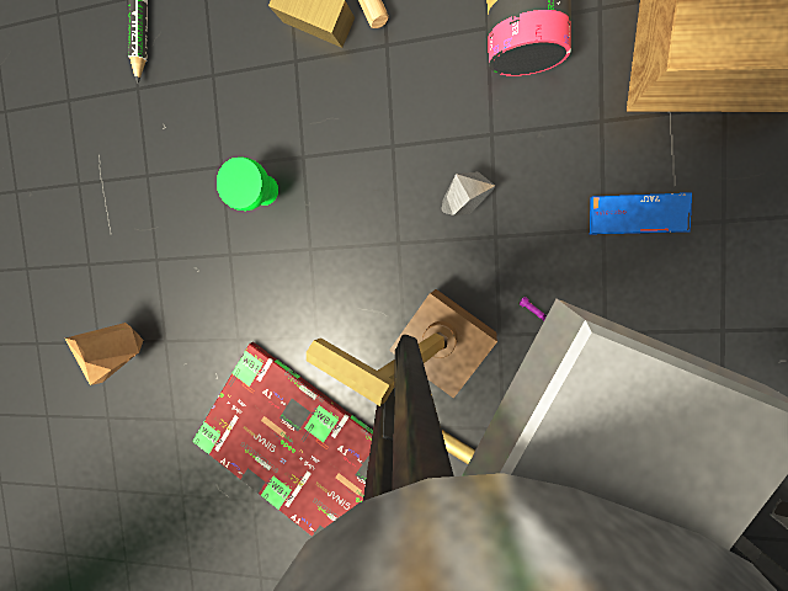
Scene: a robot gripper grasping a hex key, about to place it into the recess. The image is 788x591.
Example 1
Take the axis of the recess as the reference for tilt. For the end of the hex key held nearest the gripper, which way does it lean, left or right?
left

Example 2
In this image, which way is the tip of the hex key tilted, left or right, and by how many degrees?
Right, 9.0 degrees

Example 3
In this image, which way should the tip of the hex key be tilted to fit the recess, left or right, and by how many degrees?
Left, 9.0 degrees

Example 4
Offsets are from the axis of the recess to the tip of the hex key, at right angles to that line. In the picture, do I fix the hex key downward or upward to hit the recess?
Fix it downward in the picture.

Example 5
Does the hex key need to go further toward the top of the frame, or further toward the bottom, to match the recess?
Further toward the bottom

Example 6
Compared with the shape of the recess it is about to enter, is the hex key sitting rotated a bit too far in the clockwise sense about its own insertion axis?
No
